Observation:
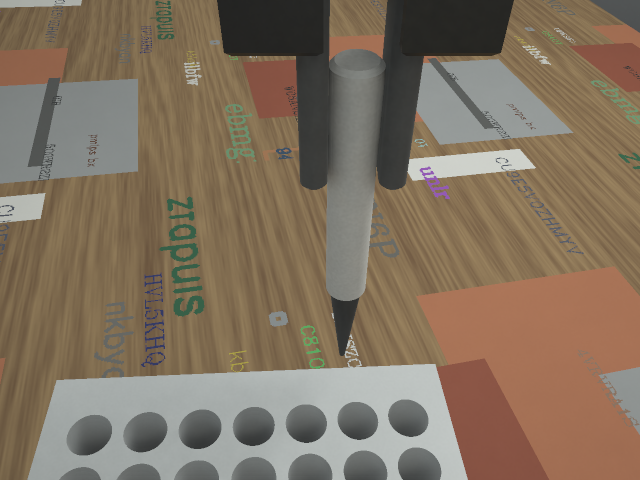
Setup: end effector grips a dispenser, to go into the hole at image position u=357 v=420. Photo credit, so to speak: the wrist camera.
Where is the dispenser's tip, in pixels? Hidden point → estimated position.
(342, 353)
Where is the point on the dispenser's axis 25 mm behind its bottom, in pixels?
(344, 301)
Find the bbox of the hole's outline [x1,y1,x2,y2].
[337, 401, 378, 439]
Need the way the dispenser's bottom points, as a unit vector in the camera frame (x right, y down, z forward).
[0.00, 0.70, 0.71]
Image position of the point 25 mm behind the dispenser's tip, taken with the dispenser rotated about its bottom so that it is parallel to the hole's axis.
(350, 299)
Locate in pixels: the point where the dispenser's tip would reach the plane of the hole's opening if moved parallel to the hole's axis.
(338, 375)
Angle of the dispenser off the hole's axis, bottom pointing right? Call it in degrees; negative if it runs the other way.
+3
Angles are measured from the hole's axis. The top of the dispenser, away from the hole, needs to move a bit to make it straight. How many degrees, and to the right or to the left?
3° to the right
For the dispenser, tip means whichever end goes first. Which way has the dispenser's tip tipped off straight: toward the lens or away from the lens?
Away from the lens, by 2°.
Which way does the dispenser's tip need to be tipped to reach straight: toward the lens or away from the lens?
Toward the lens, by 2°.
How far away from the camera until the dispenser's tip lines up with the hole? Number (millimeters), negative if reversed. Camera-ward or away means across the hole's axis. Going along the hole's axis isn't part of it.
-13.7
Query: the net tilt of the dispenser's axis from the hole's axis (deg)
4
